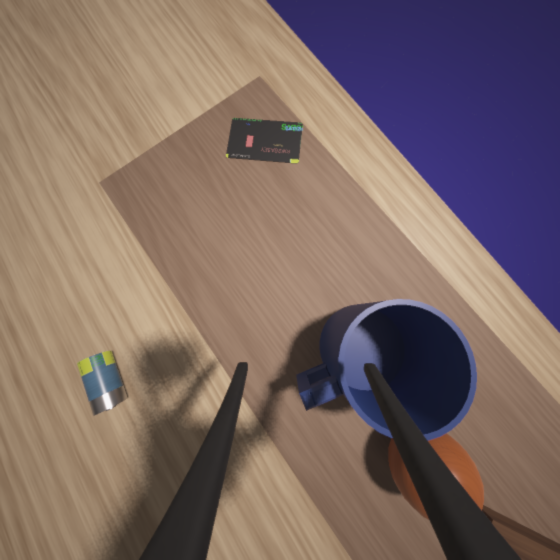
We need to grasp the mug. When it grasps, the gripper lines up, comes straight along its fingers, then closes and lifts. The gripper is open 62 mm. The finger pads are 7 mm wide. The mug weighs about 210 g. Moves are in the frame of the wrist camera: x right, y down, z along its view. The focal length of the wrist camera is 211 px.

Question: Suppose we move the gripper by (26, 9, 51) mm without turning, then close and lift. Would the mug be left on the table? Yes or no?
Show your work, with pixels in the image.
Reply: Open fingertips: (290, 350) and (370, 351)
Their height above the table: 49 mm
Way in: clear.
The fingers overlap it by 36 mm from their tips.
Width at the pads: 6 mm
Once gripped, the pads press on it about 5° from head-on.
Weight: about 210 g
Center of mass: (369, 355)
The pads can hold that.
Answer: No
